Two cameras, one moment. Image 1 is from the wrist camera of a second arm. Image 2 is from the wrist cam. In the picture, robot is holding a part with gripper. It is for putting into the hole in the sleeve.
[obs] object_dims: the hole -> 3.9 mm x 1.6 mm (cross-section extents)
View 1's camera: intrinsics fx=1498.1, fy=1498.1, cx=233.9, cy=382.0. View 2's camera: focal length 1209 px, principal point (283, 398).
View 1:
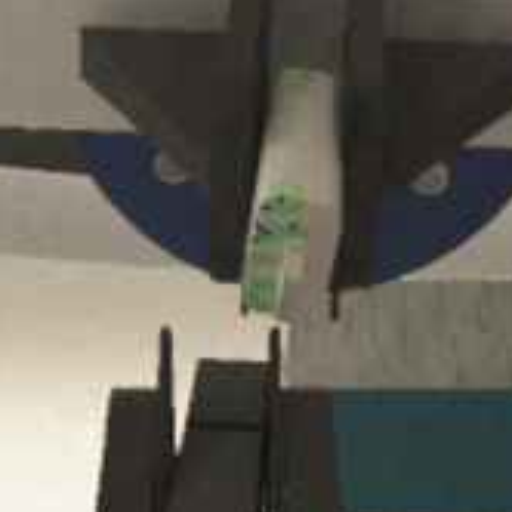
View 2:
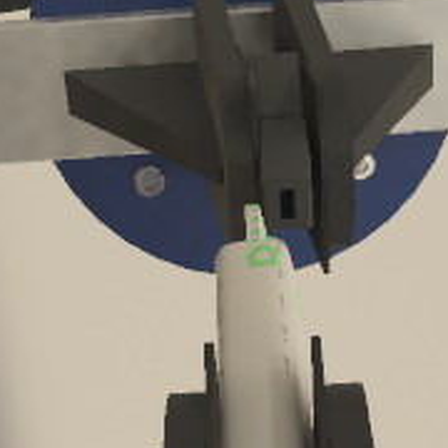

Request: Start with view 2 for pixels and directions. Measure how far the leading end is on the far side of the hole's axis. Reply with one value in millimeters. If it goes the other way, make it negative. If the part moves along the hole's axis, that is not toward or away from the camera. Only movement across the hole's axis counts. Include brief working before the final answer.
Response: View 2: leading end at (255, 217), hole at (287, 204)
View 1: leading end at (287, 301), hole at (233, 405)
Let g be the gap along the axis, d the offset away from view 2's camera, and s the offset to the right in view 2
s ≈ -3.4 mm
In view 2 it looks 1.1 mm out along the axis: 0.62 g + 0.78 d + 0.02 s = 1.1
In view 1 it looks 8.2 mm out along the axis: 0.45 g - 0.89 d - 0.09 s = 8.2
Solving: g = 8.0 mm, d = -4.8 mm
=> -4.8

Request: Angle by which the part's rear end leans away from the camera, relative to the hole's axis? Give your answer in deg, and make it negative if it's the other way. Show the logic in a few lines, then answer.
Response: If it were straight, the part would be seen about 39° from end-on
It's seen about 40° from end-on
Its rear end leans 40 - 39 = 1° away from the camera, so its leading end points toward the camera
=> 1

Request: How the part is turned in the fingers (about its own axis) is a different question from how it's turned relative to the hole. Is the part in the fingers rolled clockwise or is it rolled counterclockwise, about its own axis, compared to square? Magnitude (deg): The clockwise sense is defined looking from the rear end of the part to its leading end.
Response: 9° counterclockwise

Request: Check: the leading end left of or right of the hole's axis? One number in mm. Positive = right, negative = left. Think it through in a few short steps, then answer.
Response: Leading end at (255, 217), hole at (287, 204)
Gap along the axis ≈ 7.9 mm
Pushed straight in, it lands at (253, 169)
Its miss has a component of 32.3 px left
Scale that way ≈ 9.54 px/mm
Offset = 32.3 / 9.54 = 3.4 mm
=> -3.4

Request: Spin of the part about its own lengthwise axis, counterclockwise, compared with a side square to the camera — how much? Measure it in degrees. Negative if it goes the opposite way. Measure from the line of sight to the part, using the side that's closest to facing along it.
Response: 10

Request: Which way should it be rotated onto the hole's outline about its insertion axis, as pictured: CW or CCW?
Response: CW
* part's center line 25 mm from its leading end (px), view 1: (294, 197)
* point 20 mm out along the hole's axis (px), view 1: (248, 298)
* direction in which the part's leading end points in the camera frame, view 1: [-0.06, 0.42, -0.90]
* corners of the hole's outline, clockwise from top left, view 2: (279, 190), (294, 189), (295, 218), (281, 219)
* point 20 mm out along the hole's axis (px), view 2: (298, 336)
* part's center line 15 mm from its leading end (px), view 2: (261, 324)
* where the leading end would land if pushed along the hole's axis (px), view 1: (283, 345)
